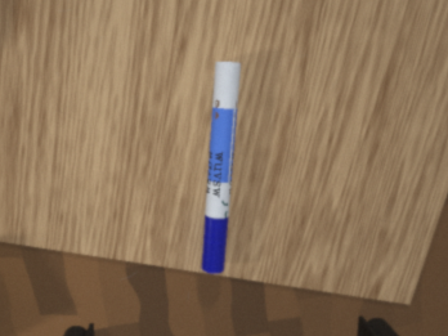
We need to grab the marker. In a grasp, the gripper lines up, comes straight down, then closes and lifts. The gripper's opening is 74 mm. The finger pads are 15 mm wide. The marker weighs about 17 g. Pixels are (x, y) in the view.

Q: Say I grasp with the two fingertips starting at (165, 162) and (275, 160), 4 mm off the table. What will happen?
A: It's held firmly, and lifts cleanly.
